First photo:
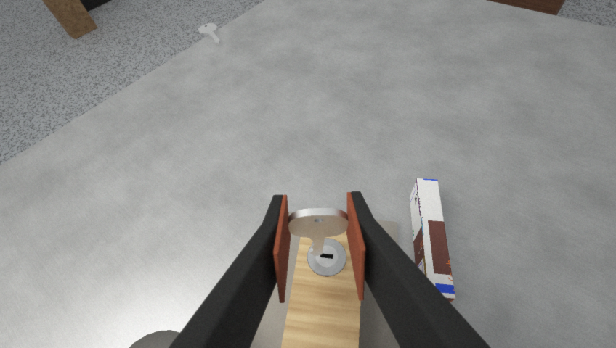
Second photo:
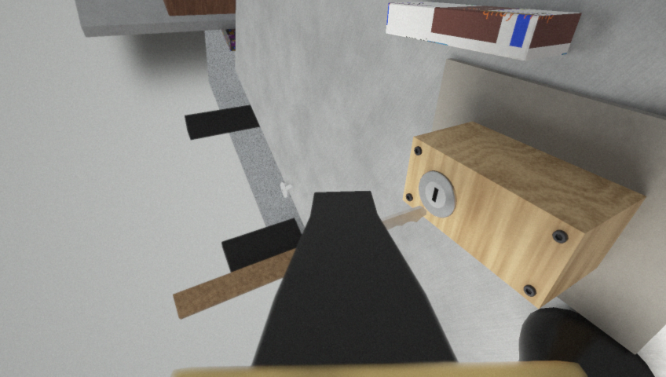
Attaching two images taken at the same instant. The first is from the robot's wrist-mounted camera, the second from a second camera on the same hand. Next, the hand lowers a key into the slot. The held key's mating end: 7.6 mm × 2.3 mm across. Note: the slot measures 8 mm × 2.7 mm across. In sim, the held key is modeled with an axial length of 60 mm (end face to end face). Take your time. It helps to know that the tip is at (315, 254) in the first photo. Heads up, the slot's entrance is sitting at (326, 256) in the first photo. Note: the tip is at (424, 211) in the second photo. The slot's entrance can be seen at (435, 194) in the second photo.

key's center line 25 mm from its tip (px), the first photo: (316, 239)
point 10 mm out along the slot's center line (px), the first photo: (326, 249)
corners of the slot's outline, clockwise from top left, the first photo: (320, 253), (333, 254), (333, 258), (319, 257)
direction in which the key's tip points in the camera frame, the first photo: [-0.01, 0.53, 0.85]
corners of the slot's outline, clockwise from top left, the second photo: (434, 186), (438, 189), (435, 202), (431, 200)
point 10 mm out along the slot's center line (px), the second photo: (420, 200)
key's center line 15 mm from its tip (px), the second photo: (402, 219)
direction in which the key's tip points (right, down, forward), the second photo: [0.84, -0.21, 0.51]
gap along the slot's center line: 8 mm
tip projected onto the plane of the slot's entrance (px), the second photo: (436, 207)
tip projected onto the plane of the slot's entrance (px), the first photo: (316, 258)
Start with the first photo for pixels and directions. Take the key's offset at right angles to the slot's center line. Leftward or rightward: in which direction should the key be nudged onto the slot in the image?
Rightward
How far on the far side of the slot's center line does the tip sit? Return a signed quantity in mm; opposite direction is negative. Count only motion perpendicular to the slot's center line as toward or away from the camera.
-1
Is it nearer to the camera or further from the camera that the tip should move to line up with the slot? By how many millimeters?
1 mm further
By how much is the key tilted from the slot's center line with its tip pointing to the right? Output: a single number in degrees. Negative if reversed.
-5
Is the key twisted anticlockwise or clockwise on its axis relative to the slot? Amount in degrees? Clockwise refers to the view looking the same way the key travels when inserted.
10° anticlockwise
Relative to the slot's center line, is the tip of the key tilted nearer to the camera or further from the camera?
further
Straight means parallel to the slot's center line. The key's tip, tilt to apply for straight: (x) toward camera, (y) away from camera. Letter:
x
